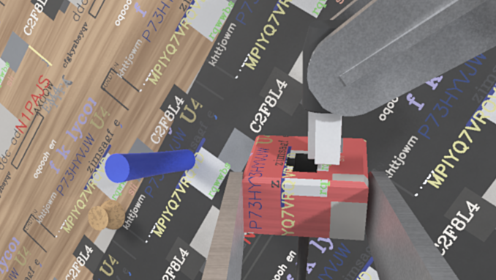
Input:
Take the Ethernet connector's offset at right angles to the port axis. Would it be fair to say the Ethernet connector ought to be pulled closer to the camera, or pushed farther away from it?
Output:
pushed
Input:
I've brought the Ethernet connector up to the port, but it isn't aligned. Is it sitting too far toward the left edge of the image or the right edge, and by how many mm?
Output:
The right edge, 6.3 mm
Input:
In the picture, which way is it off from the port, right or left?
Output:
right
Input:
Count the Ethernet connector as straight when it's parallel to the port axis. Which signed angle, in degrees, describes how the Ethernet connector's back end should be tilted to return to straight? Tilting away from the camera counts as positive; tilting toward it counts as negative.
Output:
-2.5°
